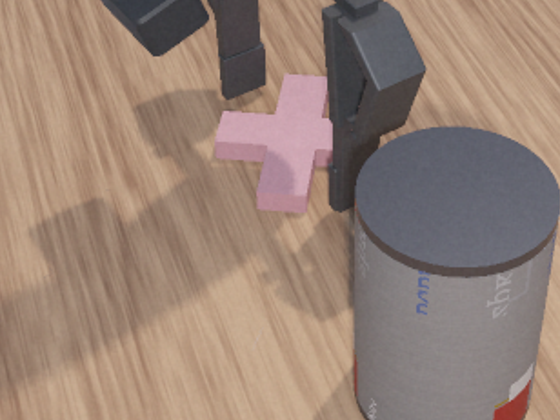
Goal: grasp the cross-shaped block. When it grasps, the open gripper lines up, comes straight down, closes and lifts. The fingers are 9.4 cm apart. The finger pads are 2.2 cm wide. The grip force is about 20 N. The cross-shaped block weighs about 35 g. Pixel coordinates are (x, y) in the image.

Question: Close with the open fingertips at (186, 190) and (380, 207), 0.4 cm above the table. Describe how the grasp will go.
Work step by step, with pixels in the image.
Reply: Way in: clear.
The fingers overlap it by 0.7 cm from their tips.
Width at the pads: 2.3 cm
Once gripped, the pads press on it head-on.
Weight: about 35 g
Center of mass: (295, 140), 4.0 cm horizontally from the middle of where it's gripped
The pads can hold that.
Answer: It's held firmly, and lifts cleanly.
